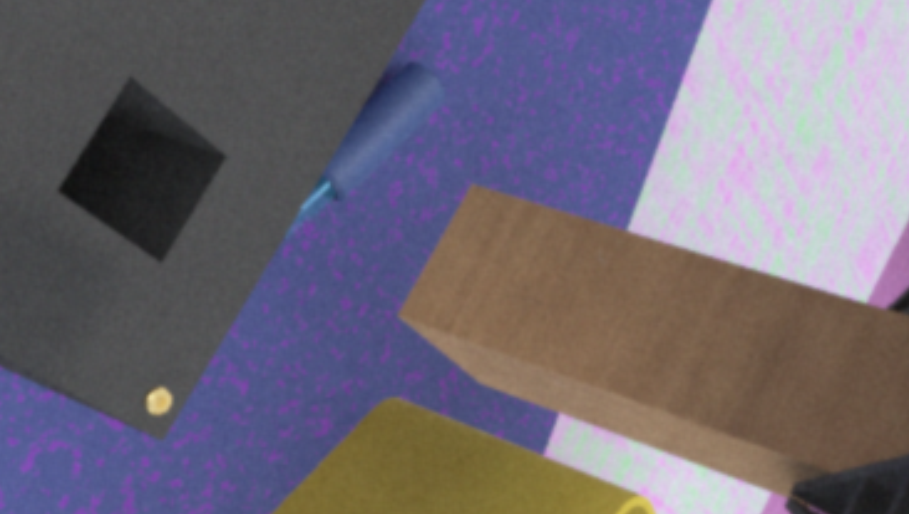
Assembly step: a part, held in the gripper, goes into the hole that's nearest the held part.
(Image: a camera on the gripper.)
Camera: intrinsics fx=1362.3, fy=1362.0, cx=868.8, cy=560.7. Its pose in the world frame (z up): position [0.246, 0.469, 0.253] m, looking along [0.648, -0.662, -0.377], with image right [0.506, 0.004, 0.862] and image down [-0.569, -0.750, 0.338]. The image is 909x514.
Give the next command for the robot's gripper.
It's lined up and straight, so push it straight in.

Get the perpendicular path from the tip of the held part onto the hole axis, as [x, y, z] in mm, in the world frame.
[0.0, 0.0, 0.0]

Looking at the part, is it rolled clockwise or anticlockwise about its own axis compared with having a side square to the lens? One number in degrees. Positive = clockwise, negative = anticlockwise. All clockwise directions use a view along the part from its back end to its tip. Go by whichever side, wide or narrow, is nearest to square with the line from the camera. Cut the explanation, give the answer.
17

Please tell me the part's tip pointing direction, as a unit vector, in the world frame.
[-0.01, 0.00, -1.00]
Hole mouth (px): (146,172)
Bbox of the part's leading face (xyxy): [397, 183, 547, 383]
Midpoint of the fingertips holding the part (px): (853,424)
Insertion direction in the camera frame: [-0.86, -0.34, 0.38]
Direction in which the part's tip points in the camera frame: [-0.86, -0.33, 0.38]
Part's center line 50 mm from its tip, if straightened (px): (782,393)
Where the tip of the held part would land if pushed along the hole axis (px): (146,172)
